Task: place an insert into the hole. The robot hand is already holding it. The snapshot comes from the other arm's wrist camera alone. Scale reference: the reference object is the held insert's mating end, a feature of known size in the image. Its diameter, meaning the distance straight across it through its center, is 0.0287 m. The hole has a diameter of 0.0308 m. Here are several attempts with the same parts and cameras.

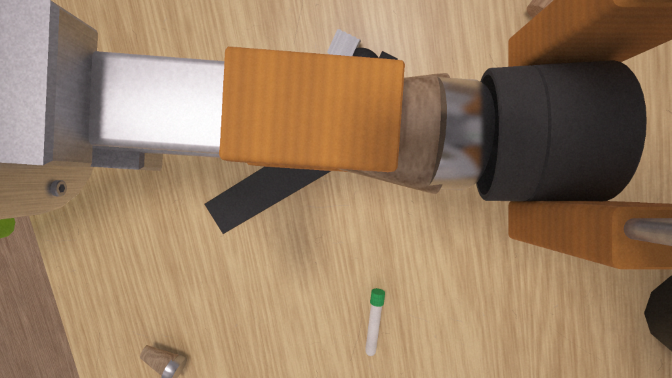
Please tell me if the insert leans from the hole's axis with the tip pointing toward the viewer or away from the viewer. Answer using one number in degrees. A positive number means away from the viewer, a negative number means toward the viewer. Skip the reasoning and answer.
13
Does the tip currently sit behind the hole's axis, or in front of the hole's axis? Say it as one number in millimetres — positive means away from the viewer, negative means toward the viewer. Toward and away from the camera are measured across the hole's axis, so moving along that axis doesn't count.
0.2
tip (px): (470,136)
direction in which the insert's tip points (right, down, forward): [1.00, 0.06, 0.04]
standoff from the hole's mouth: 3.4 mm

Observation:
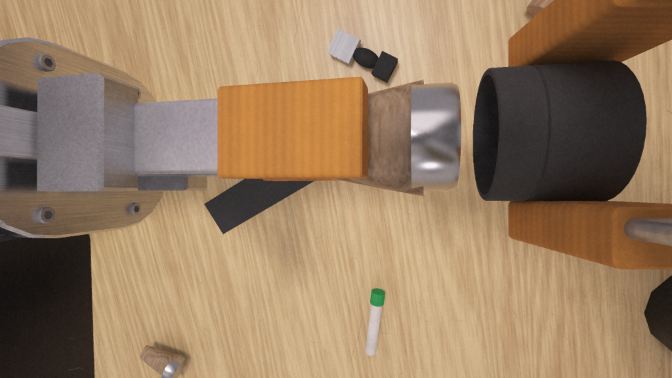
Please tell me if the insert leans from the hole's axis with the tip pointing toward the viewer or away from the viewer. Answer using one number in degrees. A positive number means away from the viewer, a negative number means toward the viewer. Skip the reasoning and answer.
-2
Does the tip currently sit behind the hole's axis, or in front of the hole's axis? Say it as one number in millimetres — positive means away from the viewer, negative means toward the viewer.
0.8
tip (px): (455,137)
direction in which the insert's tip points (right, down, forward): [0.97, 0.00, -0.23]
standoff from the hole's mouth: 7.0 mm

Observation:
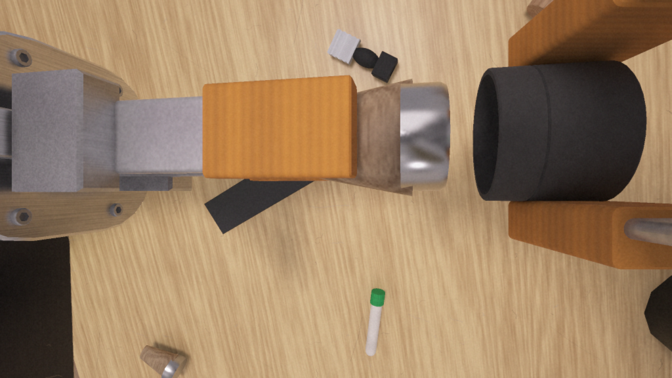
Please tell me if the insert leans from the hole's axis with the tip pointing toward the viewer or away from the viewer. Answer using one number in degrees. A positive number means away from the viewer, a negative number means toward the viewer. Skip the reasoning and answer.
0
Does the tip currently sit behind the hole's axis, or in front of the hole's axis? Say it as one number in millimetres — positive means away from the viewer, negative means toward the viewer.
0.0
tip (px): (444,137)
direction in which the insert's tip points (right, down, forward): [0.98, 0.00, -0.19]
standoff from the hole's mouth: 10.0 mm

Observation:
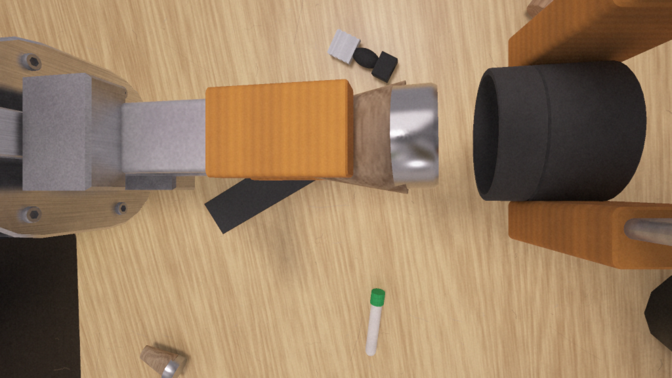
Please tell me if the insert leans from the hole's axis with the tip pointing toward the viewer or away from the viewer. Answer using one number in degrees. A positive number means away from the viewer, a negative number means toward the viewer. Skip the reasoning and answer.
-4
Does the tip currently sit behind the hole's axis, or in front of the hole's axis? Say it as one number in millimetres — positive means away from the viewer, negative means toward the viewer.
2.4
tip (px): (437,136)
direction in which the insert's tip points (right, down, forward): [0.97, -0.02, -0.26]
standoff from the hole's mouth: 11.5 mm
